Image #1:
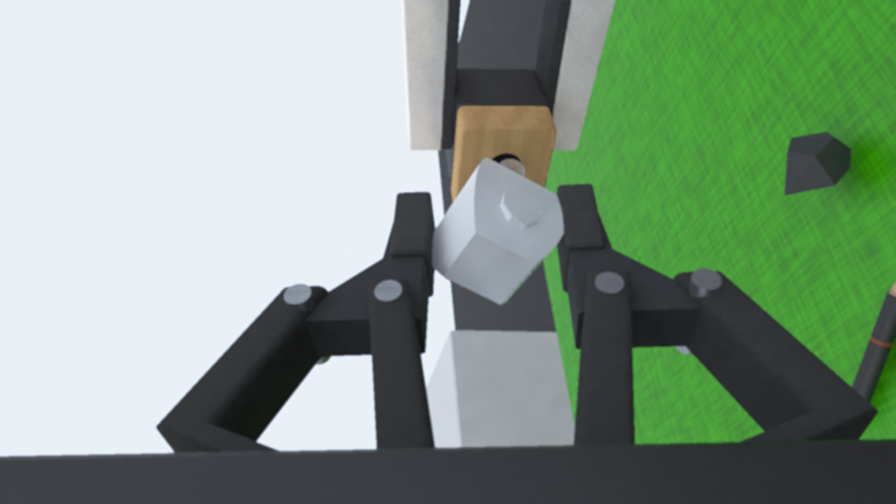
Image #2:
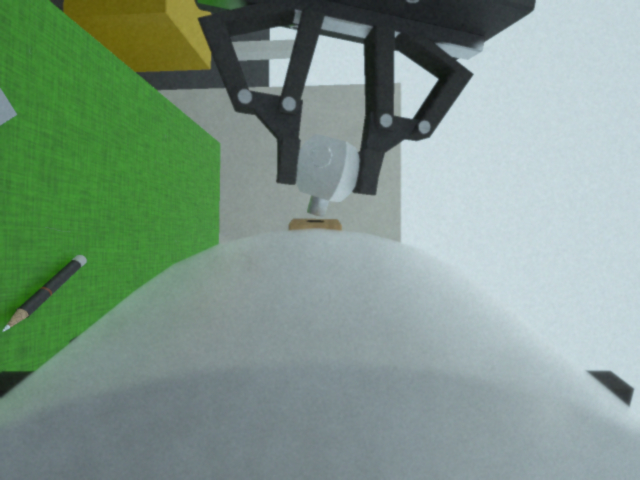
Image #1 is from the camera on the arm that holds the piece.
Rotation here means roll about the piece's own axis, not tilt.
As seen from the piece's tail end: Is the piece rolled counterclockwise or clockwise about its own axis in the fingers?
clockwise
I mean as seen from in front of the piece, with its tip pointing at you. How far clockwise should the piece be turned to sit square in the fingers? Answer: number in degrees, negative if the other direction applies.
31
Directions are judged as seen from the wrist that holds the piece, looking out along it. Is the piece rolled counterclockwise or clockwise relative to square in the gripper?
clockwise
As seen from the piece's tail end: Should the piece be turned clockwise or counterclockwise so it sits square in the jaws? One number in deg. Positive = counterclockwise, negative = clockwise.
31
